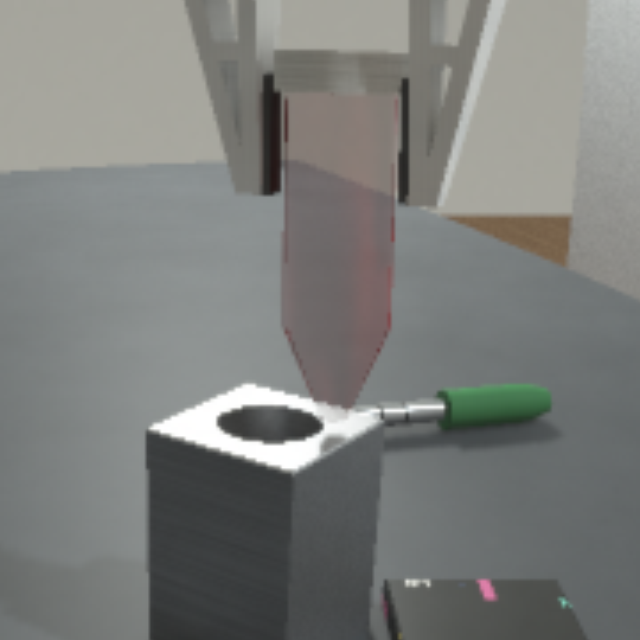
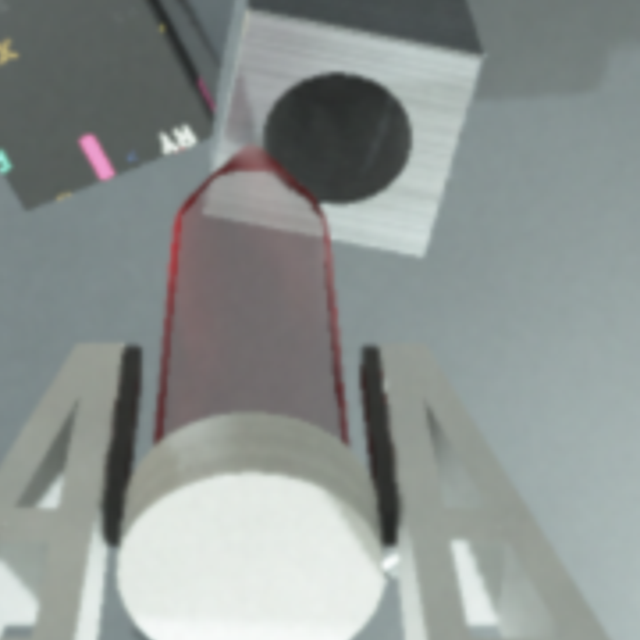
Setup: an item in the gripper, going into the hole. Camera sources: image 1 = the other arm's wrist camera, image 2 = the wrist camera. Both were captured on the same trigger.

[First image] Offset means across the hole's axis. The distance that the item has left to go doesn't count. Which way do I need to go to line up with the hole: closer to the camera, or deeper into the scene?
Deeper into the scene.
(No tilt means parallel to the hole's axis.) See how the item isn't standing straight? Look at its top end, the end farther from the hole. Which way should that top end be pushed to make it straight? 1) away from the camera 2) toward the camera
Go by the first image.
2
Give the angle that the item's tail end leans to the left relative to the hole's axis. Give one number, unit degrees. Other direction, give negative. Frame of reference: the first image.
1
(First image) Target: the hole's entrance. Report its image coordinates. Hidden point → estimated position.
(269, 423)
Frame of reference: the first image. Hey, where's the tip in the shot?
(333, 418)
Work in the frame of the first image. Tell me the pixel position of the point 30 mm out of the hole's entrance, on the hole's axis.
(274, 257)
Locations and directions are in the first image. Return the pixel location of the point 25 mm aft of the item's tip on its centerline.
(337, 277)
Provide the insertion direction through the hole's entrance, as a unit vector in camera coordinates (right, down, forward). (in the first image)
[-0.02, 0.91, 0.40]
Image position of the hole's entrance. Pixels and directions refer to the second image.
(337, 140)
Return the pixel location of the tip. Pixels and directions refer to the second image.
(251, 160)
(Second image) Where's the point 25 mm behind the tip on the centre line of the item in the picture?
(251, 284)
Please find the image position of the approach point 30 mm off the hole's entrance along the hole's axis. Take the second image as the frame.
(345, 278)
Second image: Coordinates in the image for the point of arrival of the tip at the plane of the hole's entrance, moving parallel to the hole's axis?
(251, 151)
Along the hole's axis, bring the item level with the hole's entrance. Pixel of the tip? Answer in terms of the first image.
(332, 430)
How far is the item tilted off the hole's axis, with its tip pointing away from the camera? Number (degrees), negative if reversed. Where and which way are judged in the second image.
-2
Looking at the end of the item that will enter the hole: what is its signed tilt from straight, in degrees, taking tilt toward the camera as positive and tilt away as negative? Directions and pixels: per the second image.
2°
